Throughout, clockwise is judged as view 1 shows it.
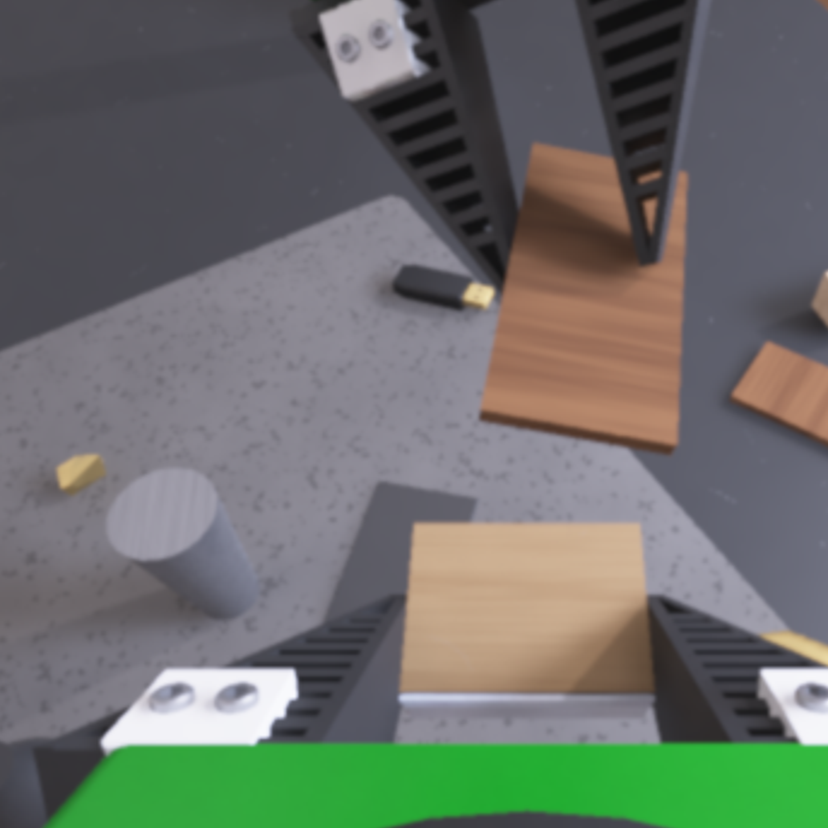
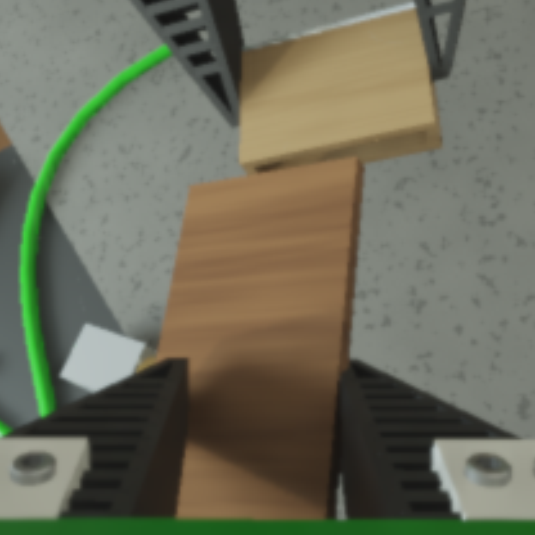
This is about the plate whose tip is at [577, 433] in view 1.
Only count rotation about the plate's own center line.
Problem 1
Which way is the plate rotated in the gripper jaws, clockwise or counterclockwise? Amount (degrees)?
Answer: clockwise, 29°
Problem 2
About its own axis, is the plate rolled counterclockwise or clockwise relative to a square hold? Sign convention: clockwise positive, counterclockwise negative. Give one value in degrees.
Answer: +29
